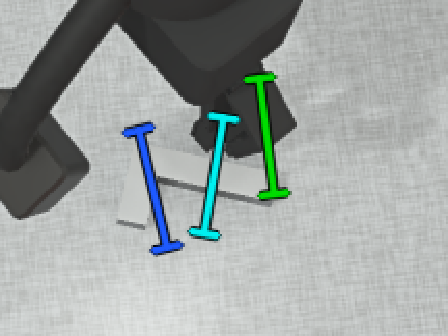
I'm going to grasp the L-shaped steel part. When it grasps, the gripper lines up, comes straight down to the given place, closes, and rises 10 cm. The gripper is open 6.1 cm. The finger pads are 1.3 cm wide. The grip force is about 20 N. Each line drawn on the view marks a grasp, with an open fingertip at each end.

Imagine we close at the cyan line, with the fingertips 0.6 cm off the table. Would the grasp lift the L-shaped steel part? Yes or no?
Yes
